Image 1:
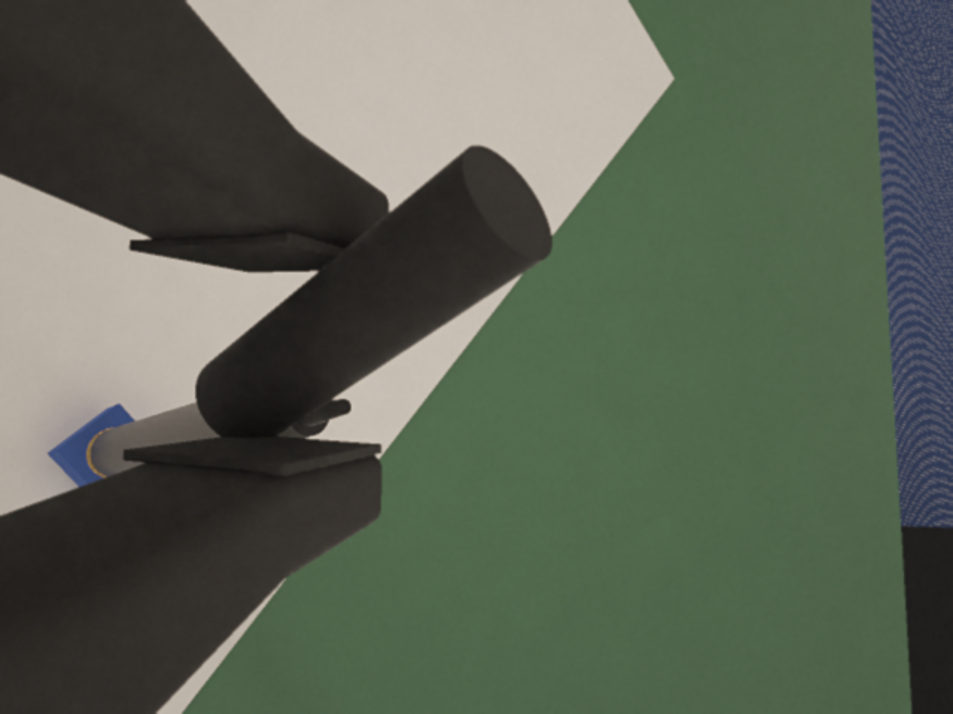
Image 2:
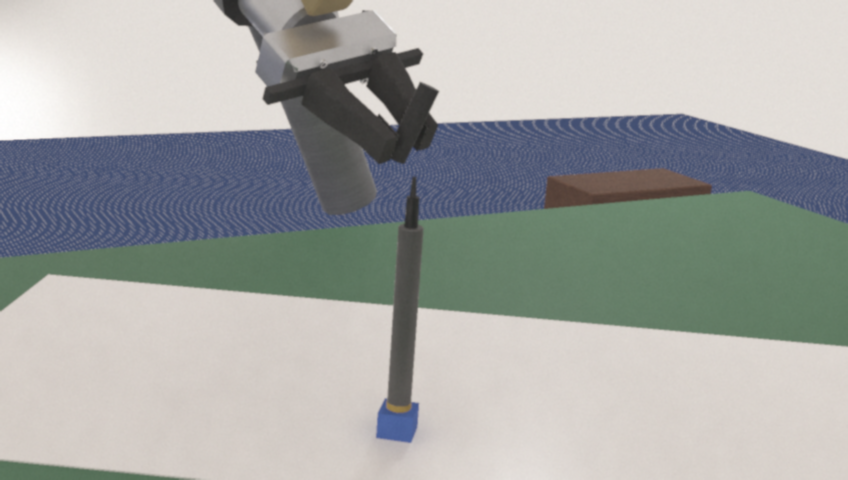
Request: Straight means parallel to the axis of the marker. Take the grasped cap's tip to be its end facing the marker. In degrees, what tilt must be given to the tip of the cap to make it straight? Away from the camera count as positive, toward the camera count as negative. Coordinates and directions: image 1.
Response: +16°
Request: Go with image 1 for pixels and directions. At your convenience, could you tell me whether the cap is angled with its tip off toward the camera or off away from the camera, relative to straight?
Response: Toward
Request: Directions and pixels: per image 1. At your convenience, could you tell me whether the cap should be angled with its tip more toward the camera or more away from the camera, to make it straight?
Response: Away
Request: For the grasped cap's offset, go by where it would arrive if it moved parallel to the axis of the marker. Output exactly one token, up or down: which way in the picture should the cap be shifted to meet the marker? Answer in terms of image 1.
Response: down
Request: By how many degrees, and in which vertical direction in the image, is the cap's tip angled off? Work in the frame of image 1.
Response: 15° down
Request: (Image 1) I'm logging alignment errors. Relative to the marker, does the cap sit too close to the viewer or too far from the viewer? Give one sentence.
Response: It sits too close to the viewer.
